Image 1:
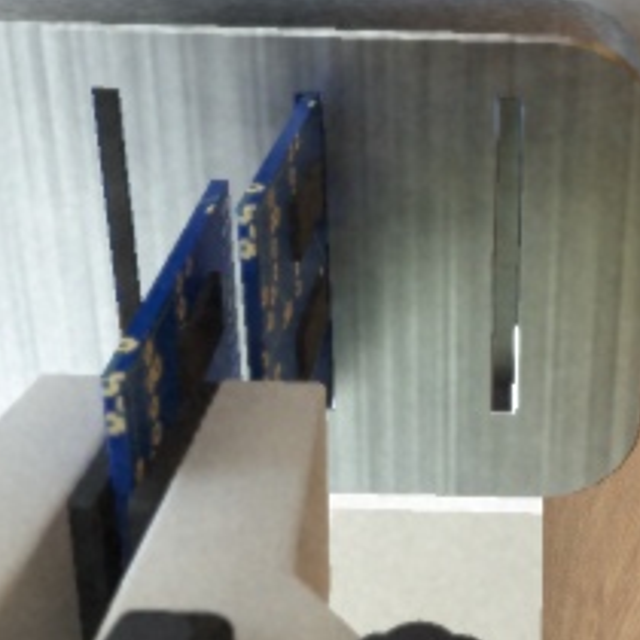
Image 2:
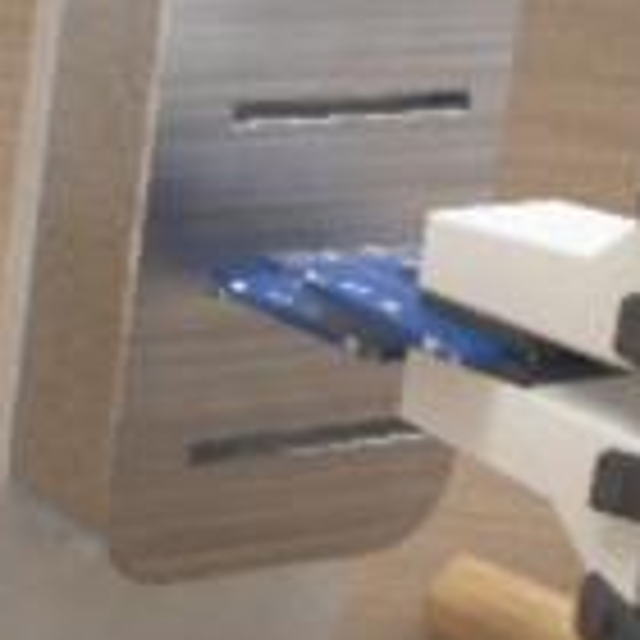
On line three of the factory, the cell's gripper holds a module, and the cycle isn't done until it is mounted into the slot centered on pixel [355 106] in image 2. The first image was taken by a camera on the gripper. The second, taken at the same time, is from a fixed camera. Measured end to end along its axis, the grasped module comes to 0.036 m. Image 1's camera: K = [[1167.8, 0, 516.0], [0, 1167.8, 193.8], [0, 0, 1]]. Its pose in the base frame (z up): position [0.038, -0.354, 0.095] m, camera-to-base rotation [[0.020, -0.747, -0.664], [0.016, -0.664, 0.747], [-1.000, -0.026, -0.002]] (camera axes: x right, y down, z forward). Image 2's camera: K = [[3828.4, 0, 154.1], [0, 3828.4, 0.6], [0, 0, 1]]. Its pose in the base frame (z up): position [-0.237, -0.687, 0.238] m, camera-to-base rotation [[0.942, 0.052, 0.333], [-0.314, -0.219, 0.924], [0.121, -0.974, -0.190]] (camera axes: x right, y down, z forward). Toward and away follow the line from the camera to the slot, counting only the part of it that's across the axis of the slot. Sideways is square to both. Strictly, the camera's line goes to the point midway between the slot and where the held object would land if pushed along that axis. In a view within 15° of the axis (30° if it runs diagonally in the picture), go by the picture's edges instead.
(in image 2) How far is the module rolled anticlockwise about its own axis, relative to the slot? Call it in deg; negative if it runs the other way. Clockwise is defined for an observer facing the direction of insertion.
-1
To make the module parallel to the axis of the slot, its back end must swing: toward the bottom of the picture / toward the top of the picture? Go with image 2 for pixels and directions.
up
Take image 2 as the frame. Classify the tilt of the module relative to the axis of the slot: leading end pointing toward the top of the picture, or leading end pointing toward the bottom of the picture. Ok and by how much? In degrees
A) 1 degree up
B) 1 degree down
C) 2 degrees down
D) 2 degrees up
D
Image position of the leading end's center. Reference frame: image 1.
(232, 346)
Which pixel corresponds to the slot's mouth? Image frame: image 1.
(124, 255)
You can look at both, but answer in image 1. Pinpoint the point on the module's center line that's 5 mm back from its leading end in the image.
(222, 372)
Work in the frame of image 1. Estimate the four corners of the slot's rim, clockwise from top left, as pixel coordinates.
(94, 89), (117, 90), (151, 403), (130, 402)
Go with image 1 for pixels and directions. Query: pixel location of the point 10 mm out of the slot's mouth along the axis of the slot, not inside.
(94, 295)
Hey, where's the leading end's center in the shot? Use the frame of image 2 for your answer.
(381, 252)
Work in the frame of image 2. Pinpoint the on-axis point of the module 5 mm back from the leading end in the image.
(407, 265)
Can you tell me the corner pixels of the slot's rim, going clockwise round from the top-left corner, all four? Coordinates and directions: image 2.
(235, 103), (471, 90), (468, 110), (232, 123)
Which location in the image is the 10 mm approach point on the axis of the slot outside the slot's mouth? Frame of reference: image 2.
(408, 127)
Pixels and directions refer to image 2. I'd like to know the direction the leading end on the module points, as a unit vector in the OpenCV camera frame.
[-0.59, -0.25, 0.77]
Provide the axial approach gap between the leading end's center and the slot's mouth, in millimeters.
12.6 mm
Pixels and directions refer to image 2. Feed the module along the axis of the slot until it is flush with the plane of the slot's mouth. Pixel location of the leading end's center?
(314, 224)
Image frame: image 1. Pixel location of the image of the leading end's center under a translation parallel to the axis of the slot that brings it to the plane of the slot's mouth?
(258, 291)
